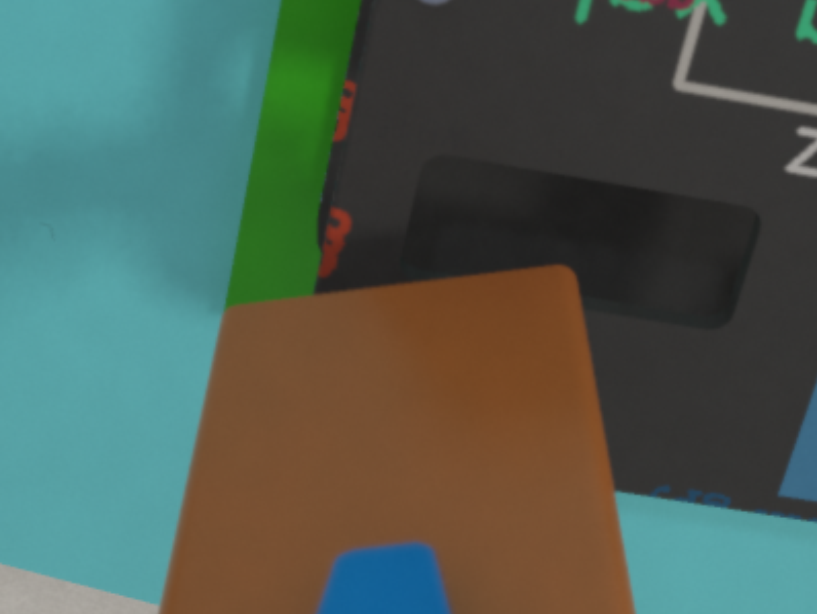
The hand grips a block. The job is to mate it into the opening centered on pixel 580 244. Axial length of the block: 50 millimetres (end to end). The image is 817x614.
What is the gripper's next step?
Twist the block 19.2° clockwise, as seen from its back end. Shift the block 19.2 mm right and 3.6 mm toward the camera. Then guide it straight in.
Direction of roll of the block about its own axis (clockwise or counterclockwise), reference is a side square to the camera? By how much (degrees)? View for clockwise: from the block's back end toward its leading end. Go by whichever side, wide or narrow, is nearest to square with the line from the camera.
8.8° counterclockwise
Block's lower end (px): (406, 343)
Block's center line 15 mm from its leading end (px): (404, 450)
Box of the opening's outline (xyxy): [395, 151, 766, 333]
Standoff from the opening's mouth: 9.6 mm
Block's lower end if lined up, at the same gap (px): (590, 299)
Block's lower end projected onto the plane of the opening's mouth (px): (406, 286)
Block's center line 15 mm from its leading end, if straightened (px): (404, 450)
